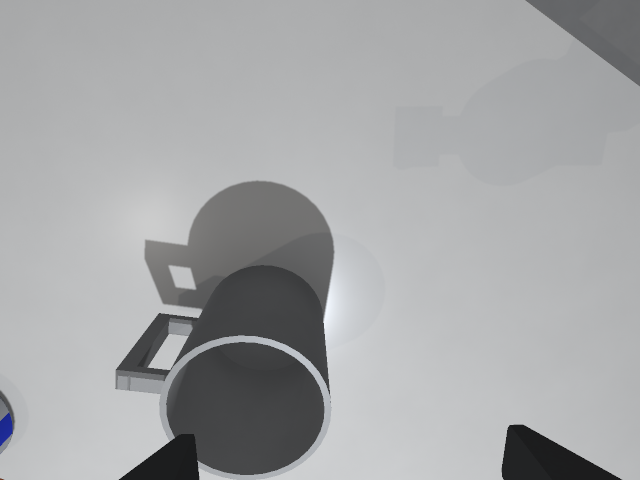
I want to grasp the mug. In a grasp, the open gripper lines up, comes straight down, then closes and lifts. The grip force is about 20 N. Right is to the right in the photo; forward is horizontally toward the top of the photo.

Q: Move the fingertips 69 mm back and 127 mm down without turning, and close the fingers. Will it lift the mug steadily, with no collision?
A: Yes.

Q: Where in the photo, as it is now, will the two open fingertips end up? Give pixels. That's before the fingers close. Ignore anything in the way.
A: (262, 382) and (388, 379)

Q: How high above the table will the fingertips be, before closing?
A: 73 mm

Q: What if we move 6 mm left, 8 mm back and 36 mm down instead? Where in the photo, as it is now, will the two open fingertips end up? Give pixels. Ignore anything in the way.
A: (209, 390) and (434, 384)

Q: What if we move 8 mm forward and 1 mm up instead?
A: (193, 432) and (511, 423)

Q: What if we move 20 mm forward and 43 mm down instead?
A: (225, 302) and (451, 297)

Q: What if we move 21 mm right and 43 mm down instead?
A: (294, 355) and (507, 350)

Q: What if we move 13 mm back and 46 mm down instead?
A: (233, 385) and (439, 380)

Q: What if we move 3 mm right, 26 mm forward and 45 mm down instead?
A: (236, 281) and (460, 277)

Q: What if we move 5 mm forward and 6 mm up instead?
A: (188, 461) and (519, 451)
